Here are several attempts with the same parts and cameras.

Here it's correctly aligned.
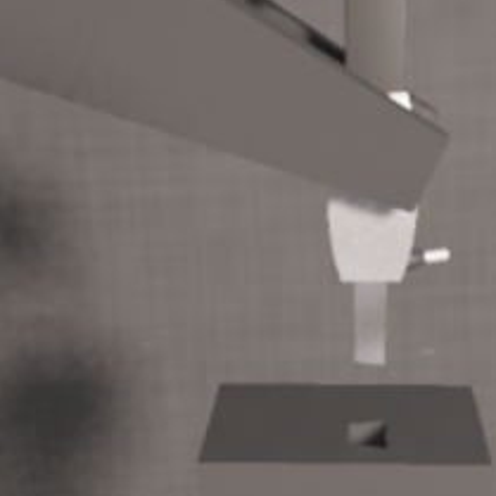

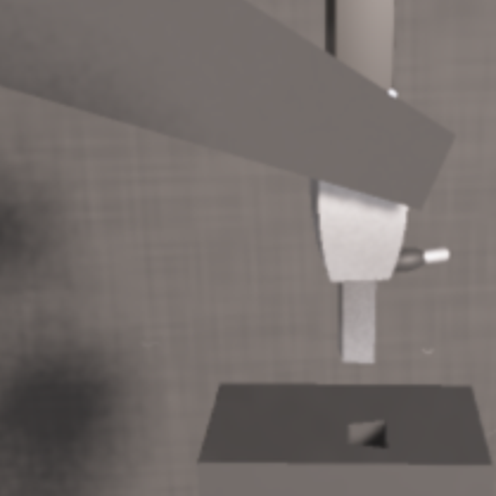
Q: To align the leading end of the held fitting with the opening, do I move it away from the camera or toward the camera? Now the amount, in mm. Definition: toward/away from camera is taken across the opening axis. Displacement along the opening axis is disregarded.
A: away, 0.2 mm
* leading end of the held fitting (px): [354, 354]

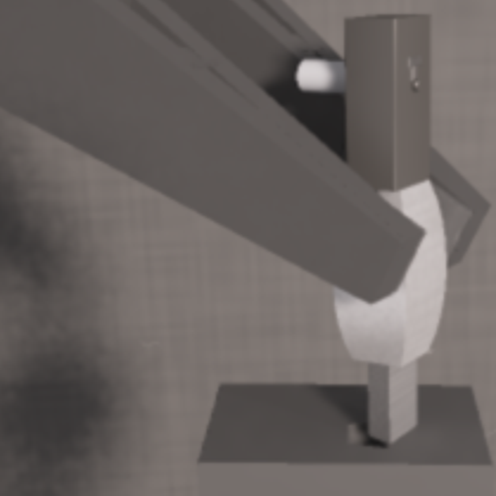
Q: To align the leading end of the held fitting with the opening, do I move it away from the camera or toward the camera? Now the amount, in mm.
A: toward, 0.2 mm
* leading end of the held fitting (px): [391, 432]

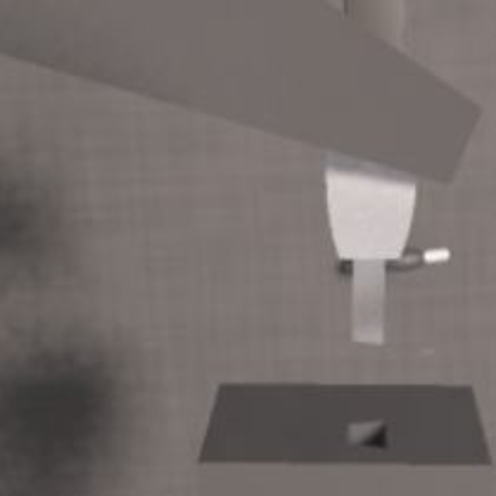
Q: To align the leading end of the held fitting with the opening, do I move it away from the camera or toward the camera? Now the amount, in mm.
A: toward, 0.2 mm
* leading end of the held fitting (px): [367, 334]

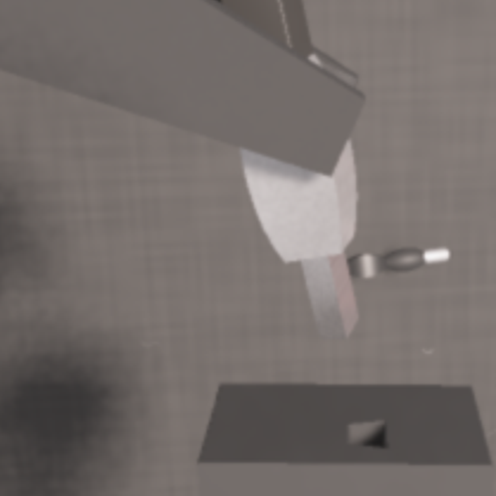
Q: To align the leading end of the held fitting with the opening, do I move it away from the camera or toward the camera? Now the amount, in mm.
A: toward, 0.1 mm
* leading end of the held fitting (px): [338, 330]

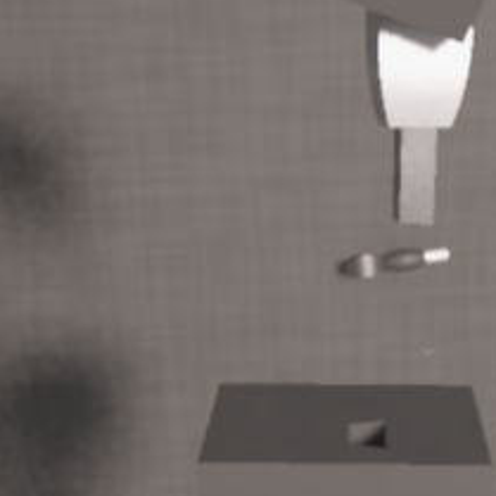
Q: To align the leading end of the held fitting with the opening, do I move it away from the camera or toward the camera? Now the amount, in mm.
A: away, 0.6 mm
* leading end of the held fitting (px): [411, 221]

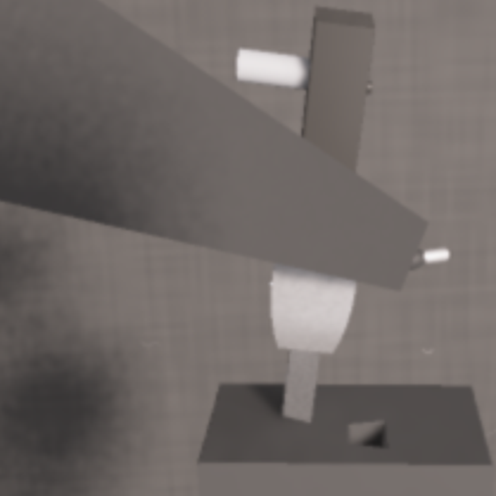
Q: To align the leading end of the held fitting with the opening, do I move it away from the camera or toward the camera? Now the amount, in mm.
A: toward, 5.7 mm
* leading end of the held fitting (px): [296, 408]

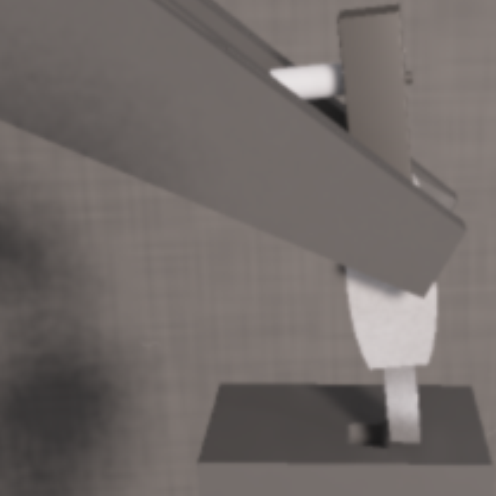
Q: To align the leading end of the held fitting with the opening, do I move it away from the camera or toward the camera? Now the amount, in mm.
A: away, 1.8 mm
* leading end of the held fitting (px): [405, 432]
